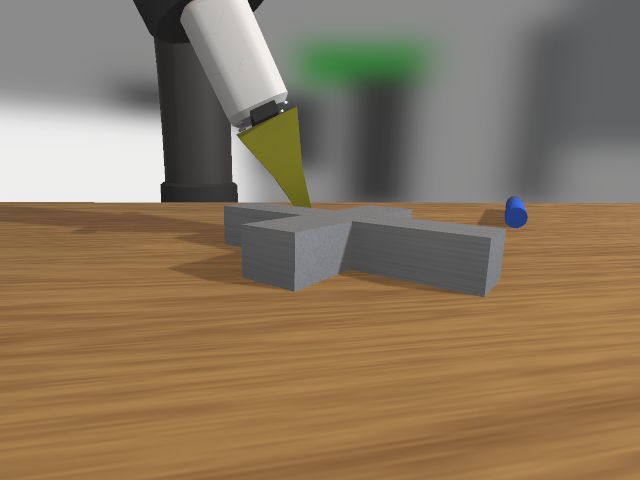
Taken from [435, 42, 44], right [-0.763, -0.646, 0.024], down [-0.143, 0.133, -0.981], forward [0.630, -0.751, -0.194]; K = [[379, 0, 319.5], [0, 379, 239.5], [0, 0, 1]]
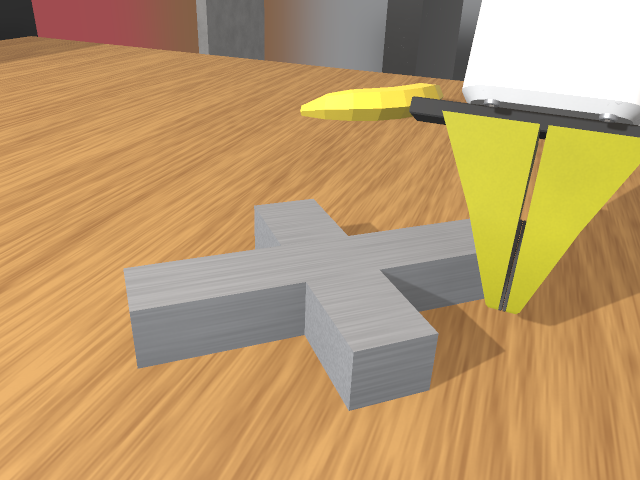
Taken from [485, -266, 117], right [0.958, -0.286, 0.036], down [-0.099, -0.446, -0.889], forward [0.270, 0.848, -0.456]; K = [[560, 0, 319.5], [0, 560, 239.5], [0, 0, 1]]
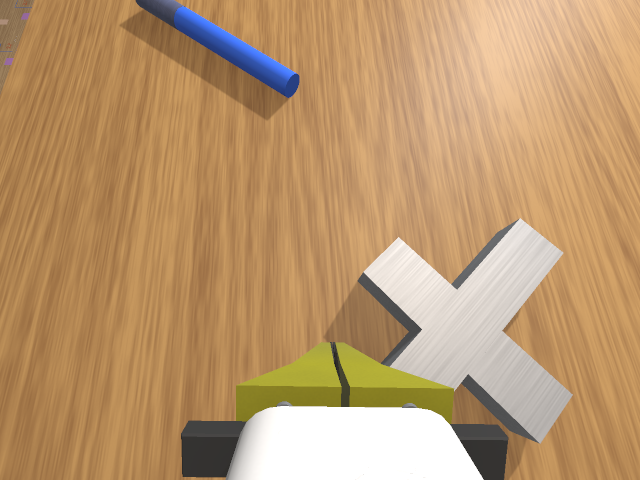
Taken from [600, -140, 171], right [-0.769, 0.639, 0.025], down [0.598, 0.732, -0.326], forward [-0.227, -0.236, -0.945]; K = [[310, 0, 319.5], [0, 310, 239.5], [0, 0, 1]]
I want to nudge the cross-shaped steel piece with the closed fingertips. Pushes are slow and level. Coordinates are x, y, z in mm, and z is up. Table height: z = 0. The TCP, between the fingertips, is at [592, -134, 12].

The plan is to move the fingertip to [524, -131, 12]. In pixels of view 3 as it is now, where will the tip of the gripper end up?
[433, 264]

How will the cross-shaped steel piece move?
It slides, and turns clockwise by about 30° (seen from above).

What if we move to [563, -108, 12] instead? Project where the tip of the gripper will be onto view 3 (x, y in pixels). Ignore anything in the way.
[412, 349]

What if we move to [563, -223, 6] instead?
[272, 191]

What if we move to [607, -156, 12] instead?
[280, 330]

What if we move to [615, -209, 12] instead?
[206, 260]

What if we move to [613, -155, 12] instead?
[271, 341]
